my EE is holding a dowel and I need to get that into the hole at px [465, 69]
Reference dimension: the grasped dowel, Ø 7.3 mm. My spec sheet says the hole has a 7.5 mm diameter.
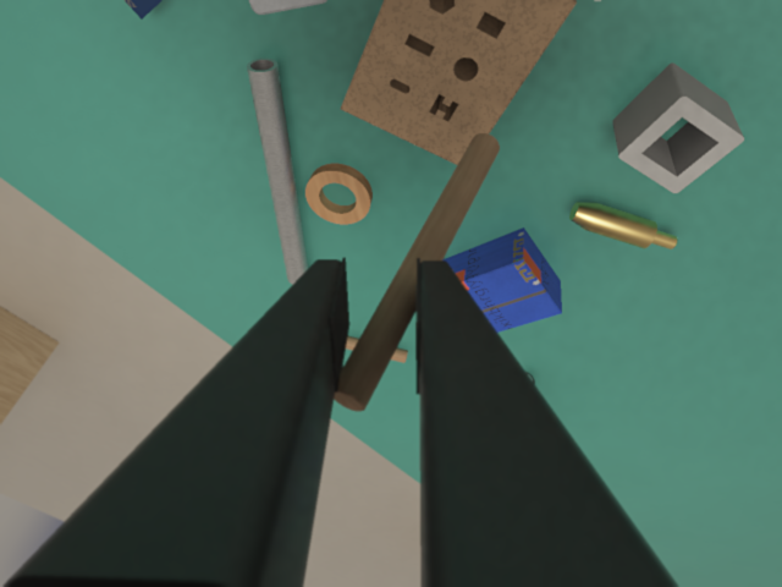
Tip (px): (486, 144)
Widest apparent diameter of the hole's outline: 25 px
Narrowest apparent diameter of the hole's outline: 24 px
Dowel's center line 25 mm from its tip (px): (448, 213)
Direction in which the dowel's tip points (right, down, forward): [0.43, -0.75, 0.50]
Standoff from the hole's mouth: 43 mm
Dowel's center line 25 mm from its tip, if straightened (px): (479, 208)
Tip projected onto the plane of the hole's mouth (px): (494, 64)
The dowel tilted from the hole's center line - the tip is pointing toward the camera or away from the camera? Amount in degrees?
8° toward
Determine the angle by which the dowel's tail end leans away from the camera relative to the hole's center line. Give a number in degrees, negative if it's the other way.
+8
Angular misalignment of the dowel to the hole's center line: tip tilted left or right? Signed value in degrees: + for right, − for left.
+15
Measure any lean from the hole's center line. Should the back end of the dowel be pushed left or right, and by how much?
Right, 15°
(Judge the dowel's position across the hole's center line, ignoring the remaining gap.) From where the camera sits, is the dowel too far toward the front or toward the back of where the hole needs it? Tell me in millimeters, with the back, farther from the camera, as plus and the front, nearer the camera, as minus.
-2 mm
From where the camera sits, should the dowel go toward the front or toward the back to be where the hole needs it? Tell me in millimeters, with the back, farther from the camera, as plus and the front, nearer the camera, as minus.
+2 mm
